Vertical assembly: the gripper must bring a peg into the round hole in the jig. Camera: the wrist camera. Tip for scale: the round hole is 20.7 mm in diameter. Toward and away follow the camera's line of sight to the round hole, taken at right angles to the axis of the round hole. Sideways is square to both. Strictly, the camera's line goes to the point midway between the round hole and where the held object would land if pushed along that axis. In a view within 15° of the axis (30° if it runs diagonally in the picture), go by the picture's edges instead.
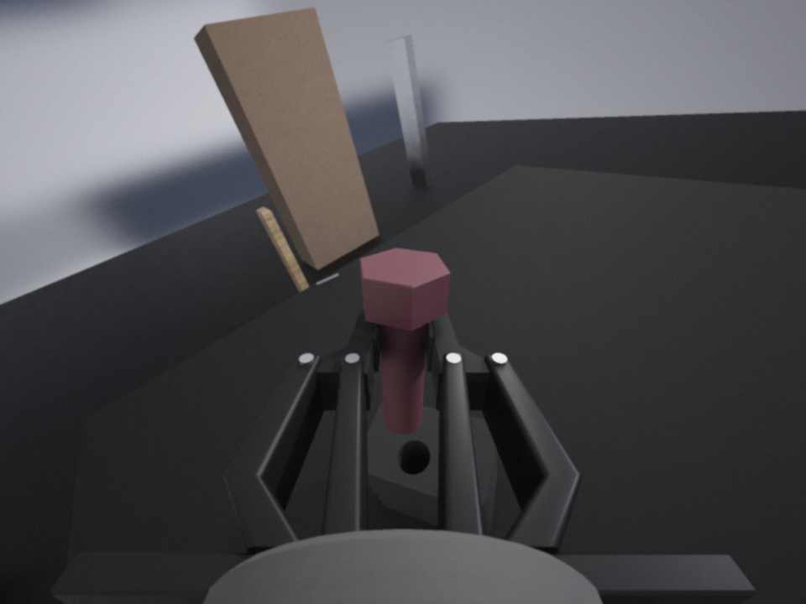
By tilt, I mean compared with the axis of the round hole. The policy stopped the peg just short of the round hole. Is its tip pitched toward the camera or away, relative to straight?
Its tip is pitched toward the camera.

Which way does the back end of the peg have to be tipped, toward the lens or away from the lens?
Toward the lens

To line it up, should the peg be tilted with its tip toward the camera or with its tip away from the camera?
Tilt it 4° with its tip away from the camera.

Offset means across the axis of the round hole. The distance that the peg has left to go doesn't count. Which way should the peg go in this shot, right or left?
It should go left.

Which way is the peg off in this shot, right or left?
It's off to the right.

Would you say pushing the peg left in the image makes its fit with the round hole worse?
No

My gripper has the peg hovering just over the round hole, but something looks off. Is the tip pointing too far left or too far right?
Too far left.

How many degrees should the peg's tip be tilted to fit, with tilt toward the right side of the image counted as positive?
14°

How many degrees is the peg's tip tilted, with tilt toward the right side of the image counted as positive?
-14°
